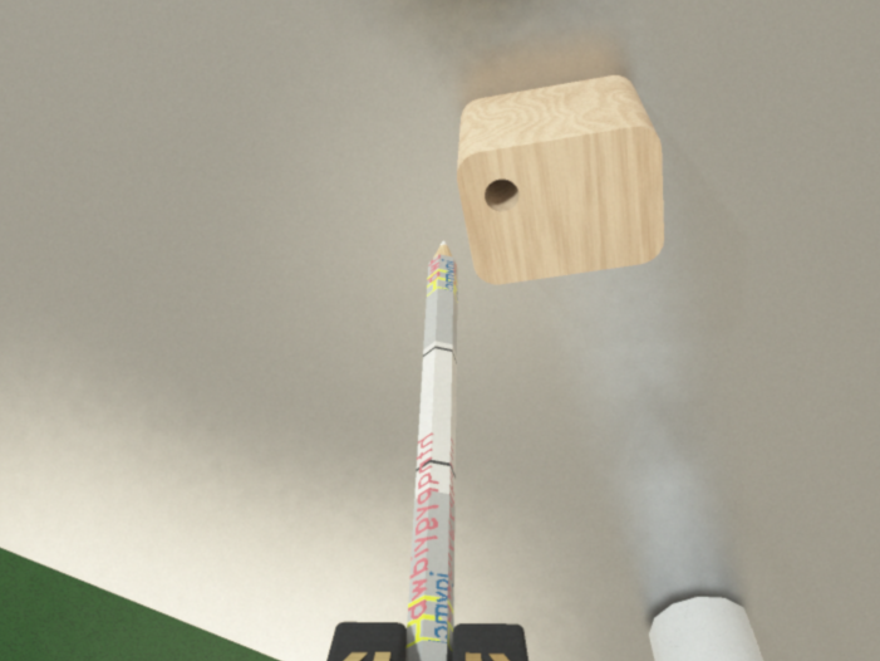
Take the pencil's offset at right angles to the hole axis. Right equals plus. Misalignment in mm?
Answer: -14.6 mm

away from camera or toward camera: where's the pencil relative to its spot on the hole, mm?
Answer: away from camera, 1.3 mm

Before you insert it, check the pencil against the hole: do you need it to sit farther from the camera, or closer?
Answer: Closer

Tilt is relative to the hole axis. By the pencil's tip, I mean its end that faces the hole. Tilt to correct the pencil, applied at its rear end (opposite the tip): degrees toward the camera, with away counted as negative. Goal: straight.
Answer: 6°

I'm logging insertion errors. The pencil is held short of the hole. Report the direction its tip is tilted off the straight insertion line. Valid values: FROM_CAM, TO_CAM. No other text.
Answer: TO_CAM

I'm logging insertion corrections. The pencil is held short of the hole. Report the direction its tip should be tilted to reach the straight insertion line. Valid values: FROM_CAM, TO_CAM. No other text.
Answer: FROM_CAM
